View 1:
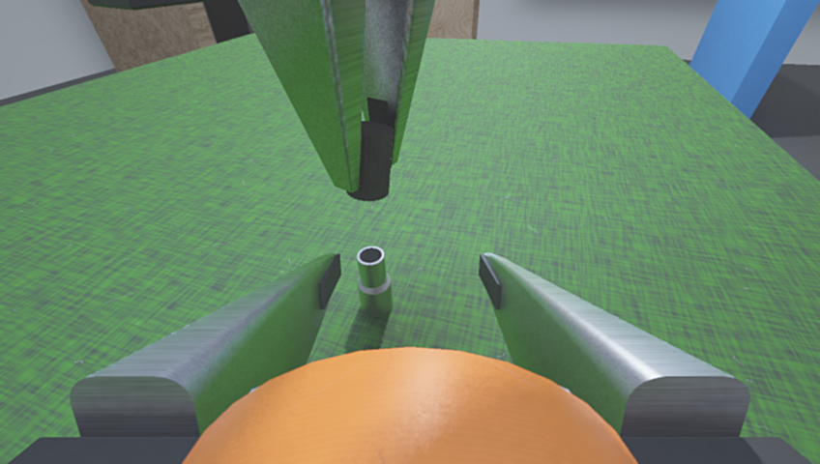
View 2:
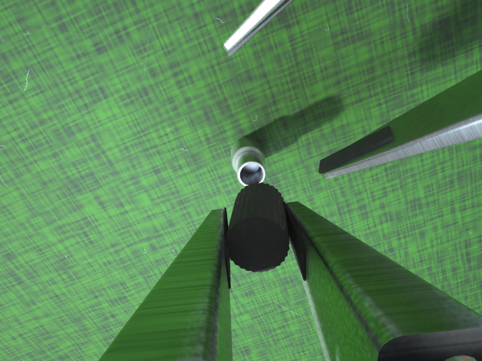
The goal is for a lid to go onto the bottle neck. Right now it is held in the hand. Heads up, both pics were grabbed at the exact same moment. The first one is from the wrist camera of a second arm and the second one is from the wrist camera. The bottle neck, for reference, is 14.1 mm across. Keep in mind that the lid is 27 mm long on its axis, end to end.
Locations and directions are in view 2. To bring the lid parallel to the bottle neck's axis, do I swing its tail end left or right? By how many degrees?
7° right

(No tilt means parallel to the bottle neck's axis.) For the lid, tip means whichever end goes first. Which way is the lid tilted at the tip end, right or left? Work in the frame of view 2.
Right

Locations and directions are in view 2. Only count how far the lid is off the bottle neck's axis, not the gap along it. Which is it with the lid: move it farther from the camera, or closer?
Move it farther from the camera, 3 mm.

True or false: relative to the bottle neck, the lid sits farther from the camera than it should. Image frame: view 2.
False

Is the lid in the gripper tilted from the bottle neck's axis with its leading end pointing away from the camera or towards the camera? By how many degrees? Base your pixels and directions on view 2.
4° away

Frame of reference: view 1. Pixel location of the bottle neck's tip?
(370, 255)

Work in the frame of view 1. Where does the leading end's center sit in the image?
(367, 190)

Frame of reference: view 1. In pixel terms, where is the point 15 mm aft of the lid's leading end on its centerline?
(368, 158)

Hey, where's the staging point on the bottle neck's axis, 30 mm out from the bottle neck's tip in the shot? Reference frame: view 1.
(364, 206)

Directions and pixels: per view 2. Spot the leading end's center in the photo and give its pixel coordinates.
(259, 205)

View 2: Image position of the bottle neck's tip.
(251, 174)

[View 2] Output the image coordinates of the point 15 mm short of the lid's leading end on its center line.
(258, 225)

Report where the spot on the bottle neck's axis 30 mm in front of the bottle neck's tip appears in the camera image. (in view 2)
(258, 202)

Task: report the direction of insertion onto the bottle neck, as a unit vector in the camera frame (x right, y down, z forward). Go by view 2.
[-0.05, -0.38, 0.92]

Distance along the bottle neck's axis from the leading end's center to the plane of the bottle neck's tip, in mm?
39 mm

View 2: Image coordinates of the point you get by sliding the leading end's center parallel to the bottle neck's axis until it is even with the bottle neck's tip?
(250, 169)

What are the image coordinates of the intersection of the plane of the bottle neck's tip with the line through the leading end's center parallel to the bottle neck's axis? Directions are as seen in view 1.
(375, 257)
